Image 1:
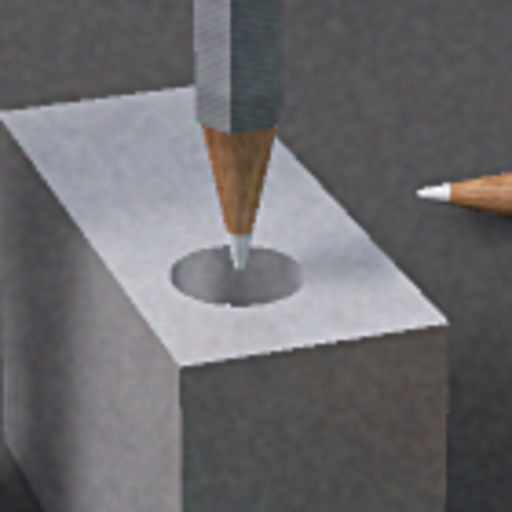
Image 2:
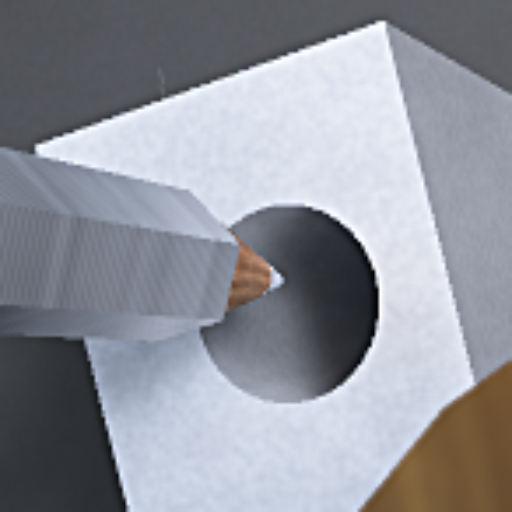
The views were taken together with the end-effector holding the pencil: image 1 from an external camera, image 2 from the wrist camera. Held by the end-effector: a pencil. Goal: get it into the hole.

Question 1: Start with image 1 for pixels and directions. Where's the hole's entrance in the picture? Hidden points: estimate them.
(237, 275)
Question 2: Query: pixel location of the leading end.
(239, 267)
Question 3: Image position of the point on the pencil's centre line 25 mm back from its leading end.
(239, 48)
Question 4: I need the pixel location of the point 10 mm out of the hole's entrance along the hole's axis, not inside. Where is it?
(237, 189)
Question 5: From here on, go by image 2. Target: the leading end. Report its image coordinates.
(276, 280)
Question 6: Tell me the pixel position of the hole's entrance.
(286, 304)
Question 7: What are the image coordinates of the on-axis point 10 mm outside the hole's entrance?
(231, 298)
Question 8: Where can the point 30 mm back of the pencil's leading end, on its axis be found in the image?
(77, 253)
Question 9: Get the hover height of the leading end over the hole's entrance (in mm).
1.7 mm
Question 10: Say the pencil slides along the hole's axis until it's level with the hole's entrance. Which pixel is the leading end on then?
(285, 281)
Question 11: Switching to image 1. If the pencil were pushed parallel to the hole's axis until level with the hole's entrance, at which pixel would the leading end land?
(239, 282)
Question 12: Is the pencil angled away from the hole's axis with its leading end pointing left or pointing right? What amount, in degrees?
0°
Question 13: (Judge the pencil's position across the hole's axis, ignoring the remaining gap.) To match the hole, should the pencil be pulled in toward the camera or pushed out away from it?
Pushed out
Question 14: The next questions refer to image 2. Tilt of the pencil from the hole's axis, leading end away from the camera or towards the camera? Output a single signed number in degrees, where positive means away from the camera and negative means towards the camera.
0
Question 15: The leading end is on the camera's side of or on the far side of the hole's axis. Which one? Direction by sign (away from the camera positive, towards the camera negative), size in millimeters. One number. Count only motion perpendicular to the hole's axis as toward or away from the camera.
0.3
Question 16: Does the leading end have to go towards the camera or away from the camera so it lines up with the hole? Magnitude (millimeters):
Towards, 0.3 mm
